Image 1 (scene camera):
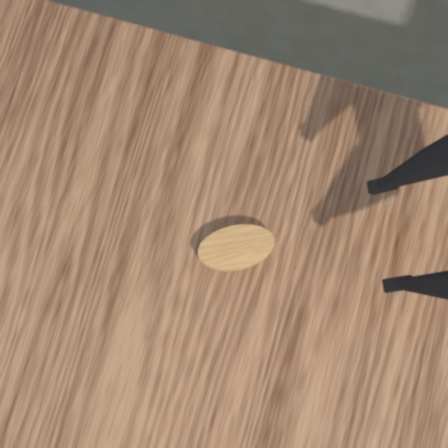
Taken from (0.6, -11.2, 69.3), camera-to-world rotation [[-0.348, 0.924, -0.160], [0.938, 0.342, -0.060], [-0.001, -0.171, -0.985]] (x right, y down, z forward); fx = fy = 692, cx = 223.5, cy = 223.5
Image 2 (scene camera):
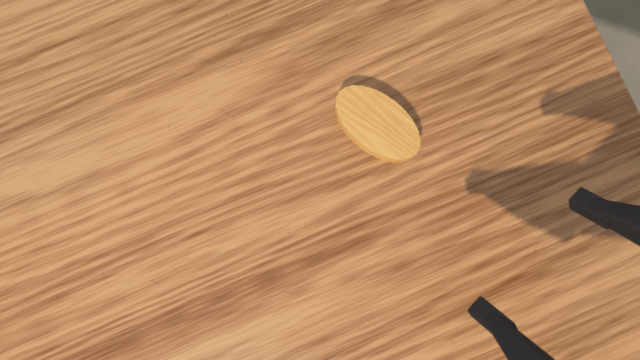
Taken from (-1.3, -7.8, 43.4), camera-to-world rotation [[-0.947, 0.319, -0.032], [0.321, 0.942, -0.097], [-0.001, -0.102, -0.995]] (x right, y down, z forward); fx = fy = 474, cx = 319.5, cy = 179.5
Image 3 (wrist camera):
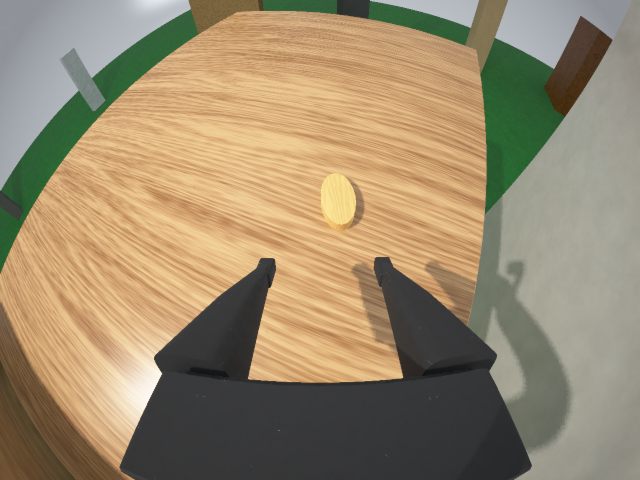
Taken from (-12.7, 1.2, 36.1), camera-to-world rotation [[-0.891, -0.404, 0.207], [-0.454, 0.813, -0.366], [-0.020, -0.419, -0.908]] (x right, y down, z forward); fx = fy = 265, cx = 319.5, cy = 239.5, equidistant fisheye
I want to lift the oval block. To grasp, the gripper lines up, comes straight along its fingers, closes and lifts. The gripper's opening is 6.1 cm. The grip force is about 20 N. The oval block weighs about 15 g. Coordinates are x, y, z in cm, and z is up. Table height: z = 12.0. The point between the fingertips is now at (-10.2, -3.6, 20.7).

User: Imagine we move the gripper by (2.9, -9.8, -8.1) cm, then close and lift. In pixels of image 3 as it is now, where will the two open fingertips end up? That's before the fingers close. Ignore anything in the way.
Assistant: (313, 200) and (370, 199)

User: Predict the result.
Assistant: It's held firmly, and lifts cleanly.
